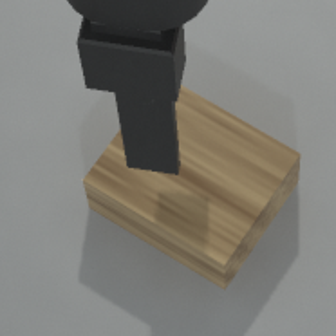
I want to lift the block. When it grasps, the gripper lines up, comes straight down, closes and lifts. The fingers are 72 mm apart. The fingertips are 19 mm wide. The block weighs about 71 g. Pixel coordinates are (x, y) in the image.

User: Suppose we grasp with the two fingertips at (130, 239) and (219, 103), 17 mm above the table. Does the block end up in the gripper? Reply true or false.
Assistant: true
